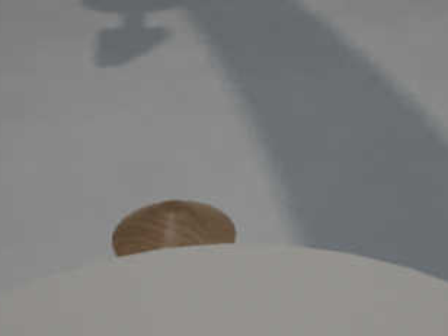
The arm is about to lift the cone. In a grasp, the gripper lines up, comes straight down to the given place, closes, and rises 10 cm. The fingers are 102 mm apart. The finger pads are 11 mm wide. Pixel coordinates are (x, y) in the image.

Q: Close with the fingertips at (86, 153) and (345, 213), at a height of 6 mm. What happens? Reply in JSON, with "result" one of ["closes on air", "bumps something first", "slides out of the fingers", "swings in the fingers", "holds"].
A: {"result": "closes on air"}
